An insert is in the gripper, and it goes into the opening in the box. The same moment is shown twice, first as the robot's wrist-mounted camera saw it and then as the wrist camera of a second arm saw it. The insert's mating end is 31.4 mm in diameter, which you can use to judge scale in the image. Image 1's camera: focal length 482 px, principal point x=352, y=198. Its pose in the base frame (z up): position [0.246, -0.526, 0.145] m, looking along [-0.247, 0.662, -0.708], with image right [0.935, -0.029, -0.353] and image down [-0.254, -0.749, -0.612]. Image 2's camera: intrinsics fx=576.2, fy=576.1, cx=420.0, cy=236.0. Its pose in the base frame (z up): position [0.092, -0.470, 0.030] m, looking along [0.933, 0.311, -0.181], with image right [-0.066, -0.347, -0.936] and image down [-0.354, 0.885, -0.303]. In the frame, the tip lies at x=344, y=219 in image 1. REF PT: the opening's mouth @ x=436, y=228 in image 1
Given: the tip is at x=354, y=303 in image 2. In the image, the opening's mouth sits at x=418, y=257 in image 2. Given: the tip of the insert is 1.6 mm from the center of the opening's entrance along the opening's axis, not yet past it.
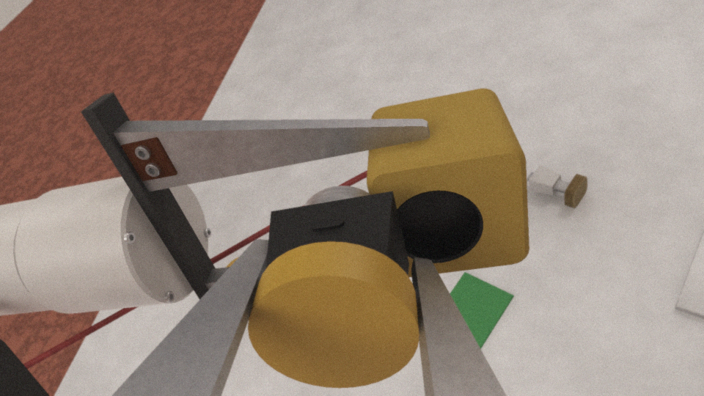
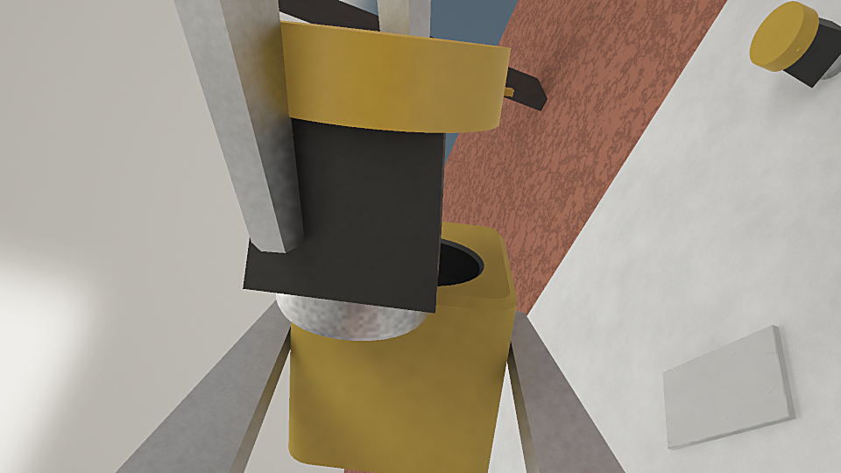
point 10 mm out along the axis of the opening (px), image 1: x=438, y=246
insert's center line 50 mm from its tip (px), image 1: x=333, y=330
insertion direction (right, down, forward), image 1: [0.06, -0.57, 0.82]
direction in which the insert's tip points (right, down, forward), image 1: [0.04, -0.58, 0.82]
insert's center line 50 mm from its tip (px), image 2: x=375, y=46
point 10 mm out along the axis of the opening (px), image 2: x=422, y=220
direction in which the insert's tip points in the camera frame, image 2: [-0.11, 0.94, 0.33]
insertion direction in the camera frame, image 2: [-0.10, 0.93, 0.35]
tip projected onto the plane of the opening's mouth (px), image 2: x=354, y=310
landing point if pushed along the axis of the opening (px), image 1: x=344, y=217

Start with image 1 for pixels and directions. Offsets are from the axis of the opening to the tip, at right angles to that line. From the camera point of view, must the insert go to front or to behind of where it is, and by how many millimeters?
To behind, 5 mm

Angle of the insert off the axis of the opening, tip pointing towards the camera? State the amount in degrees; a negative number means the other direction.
+1

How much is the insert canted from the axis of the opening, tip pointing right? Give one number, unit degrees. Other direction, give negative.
-1

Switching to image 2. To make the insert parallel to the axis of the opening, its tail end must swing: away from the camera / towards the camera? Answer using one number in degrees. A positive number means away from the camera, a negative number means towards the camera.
-1
